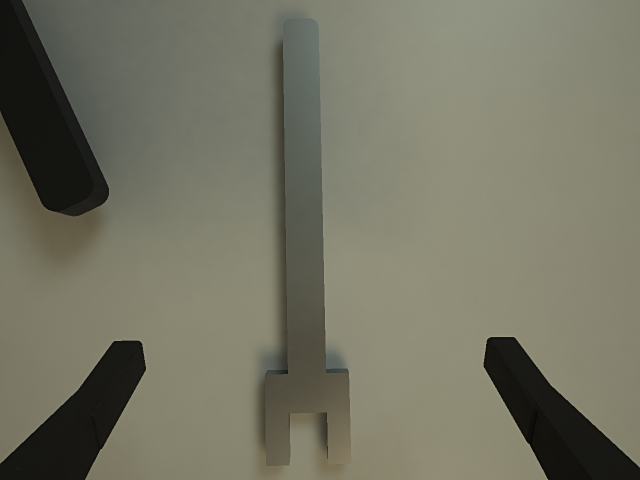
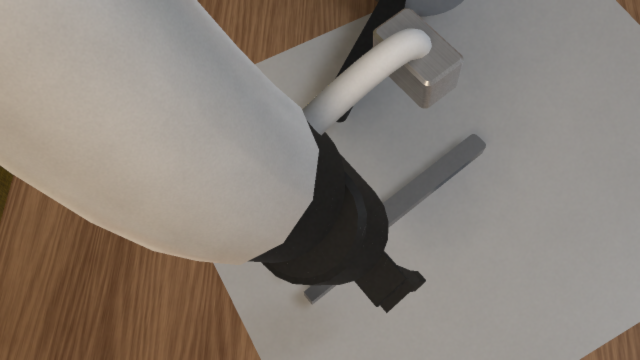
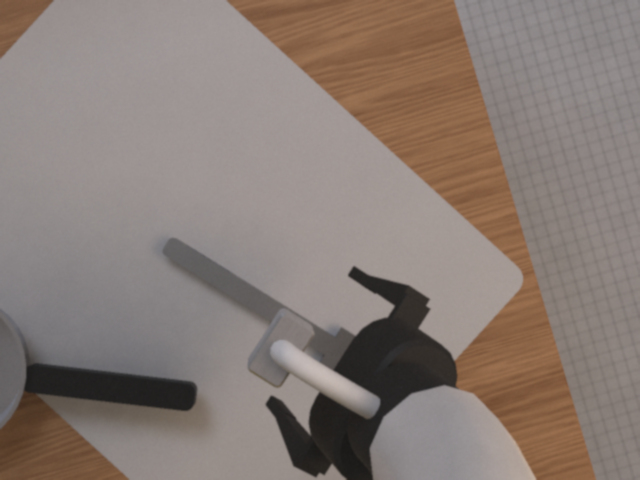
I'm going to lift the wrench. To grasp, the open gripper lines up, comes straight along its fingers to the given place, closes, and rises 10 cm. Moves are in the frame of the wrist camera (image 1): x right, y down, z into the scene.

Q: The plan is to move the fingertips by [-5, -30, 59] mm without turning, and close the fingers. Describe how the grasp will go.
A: It's held firmly, and lifts cleanly.
